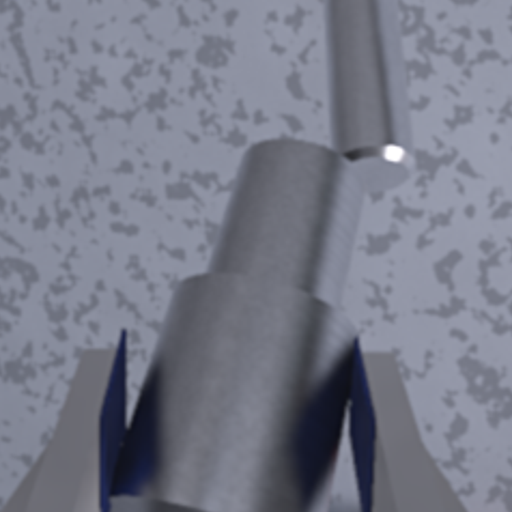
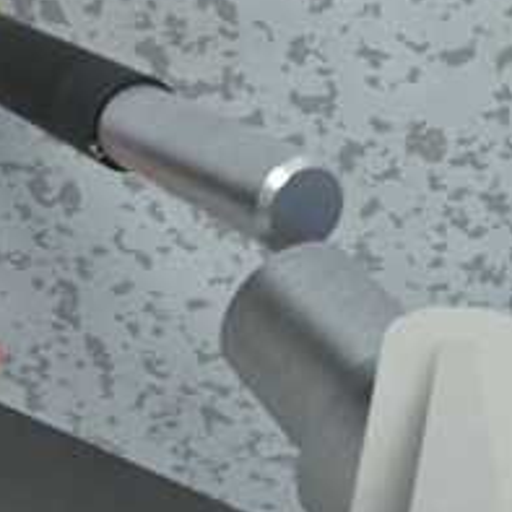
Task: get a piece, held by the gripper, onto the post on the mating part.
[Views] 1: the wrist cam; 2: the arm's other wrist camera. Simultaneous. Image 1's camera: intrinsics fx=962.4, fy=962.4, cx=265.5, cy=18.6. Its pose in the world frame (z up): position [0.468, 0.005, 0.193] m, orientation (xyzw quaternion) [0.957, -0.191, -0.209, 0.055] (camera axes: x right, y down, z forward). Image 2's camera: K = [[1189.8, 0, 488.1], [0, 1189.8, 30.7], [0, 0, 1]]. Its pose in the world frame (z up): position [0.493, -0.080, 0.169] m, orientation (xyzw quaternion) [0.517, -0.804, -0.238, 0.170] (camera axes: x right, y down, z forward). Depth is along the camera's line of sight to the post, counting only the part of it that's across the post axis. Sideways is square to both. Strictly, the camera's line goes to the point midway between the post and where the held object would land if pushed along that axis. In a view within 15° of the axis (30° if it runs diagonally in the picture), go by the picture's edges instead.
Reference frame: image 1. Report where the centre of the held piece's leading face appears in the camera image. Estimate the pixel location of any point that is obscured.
[303, 174]
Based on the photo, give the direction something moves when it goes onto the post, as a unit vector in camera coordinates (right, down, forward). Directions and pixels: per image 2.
[-0.65, -0.16, 0.74]
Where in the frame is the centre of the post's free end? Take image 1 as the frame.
[374, 175]
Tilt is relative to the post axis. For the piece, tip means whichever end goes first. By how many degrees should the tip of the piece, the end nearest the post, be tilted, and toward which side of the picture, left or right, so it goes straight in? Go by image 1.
14° to the left
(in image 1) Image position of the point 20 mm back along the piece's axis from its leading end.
[268, 307]
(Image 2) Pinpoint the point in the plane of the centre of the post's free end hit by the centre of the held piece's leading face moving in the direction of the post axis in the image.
[279, 302]
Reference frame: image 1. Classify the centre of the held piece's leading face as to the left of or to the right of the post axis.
left
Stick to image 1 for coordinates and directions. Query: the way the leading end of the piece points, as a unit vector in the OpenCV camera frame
[0.25, -0.74, 0.62]
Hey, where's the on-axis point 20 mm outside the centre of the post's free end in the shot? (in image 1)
[384, 308]
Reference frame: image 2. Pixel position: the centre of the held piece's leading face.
[289, 308]
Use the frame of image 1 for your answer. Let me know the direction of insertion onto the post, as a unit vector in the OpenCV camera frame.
[0.00, -0.77, 0.63]
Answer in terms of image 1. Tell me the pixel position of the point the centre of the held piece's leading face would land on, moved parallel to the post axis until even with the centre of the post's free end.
[303, 160]
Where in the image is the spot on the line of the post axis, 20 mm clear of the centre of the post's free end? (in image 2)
[412, 260]
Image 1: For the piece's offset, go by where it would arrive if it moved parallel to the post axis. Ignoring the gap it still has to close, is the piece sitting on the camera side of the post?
Yes
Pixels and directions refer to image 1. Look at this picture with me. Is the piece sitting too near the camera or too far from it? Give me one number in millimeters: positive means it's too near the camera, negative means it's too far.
+5.0 mm
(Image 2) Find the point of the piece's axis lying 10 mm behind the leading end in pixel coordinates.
[337, 359]
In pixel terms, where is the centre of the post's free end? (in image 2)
[307, 208]
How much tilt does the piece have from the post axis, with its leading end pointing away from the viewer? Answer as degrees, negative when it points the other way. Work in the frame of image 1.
2
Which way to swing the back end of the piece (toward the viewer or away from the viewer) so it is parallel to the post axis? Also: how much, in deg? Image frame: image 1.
2 deg away
